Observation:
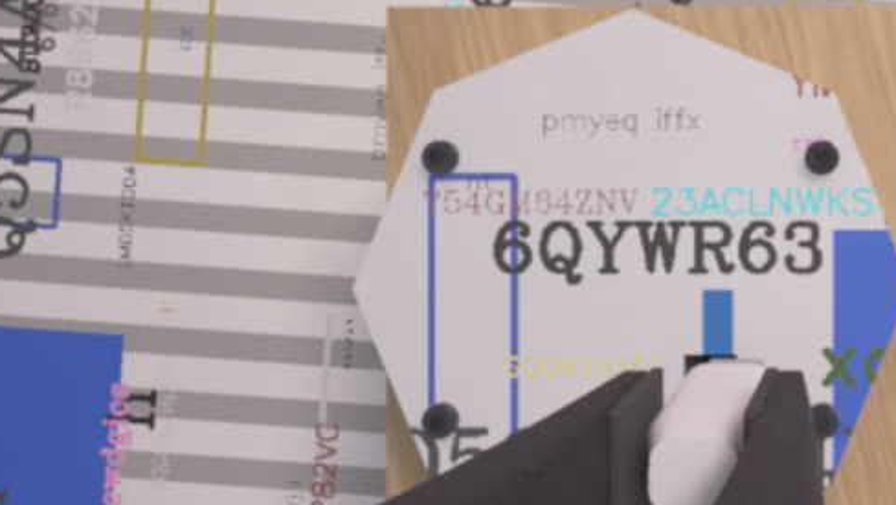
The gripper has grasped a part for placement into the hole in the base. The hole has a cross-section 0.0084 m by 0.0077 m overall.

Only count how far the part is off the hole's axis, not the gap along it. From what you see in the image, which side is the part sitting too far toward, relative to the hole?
The right
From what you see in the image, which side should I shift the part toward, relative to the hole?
The left
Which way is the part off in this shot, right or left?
It's off to the right.
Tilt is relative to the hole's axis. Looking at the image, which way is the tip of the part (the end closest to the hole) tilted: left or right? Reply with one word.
left
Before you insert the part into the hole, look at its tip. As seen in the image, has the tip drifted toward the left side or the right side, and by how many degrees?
The left side, 2 degrees
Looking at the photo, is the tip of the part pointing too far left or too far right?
It's pointing too far left.
